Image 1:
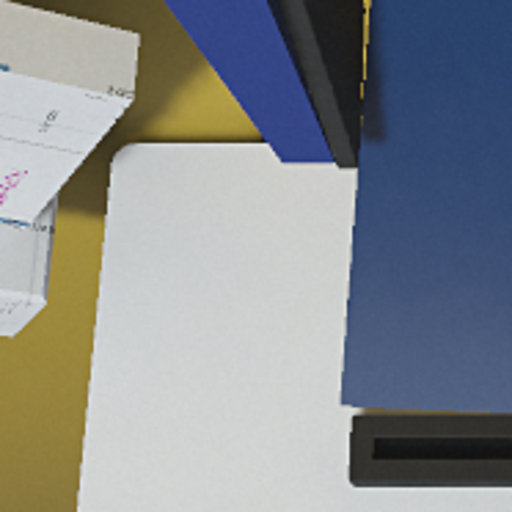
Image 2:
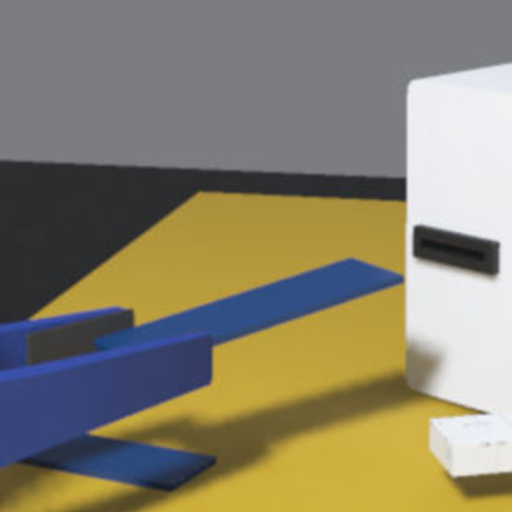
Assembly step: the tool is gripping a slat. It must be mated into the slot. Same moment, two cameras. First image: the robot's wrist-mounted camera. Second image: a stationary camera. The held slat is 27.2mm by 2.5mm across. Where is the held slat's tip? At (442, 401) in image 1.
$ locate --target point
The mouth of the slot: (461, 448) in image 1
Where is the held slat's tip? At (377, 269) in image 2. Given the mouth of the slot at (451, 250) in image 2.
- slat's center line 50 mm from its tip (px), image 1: (485, 245)
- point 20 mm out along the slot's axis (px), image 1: (454, 422)
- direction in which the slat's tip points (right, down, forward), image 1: [-0.15, 0.41, 0.90]
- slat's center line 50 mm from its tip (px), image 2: (247, 312)
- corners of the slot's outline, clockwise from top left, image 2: (420, 238), (484, 253), (484, 262), (420, 248)
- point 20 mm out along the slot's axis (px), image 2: (410, 261)
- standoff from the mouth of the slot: 36 mm
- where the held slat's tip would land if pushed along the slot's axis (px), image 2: (453, 249)
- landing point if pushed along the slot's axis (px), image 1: (456, 451)
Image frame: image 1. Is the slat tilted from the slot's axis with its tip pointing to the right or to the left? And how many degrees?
left, 9°
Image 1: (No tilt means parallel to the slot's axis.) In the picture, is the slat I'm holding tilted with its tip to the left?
Yes
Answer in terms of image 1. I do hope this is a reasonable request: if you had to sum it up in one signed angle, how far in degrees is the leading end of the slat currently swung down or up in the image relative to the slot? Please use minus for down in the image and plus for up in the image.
-6°
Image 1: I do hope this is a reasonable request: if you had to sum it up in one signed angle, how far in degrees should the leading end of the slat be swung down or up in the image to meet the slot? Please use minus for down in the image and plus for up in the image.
+6°
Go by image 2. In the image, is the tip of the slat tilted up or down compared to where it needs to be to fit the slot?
up
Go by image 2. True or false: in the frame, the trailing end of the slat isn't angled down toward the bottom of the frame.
False
